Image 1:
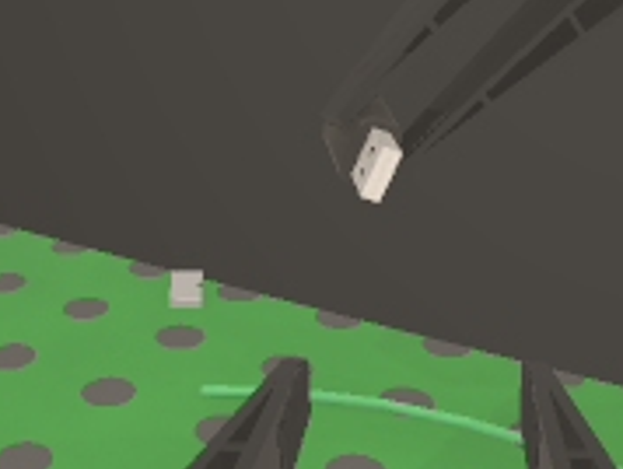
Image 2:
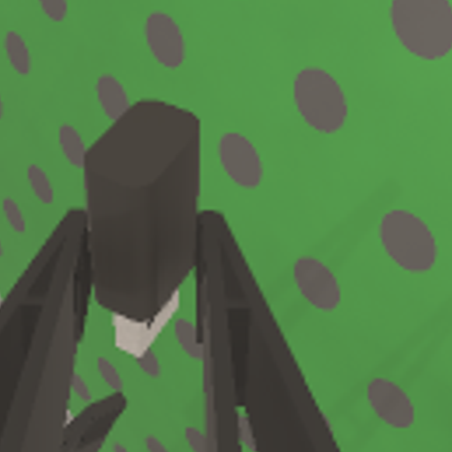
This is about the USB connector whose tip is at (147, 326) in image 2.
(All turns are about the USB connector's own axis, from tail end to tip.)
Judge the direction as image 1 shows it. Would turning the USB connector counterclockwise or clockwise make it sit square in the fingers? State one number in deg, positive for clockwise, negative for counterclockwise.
+29
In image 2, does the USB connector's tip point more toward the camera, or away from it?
away
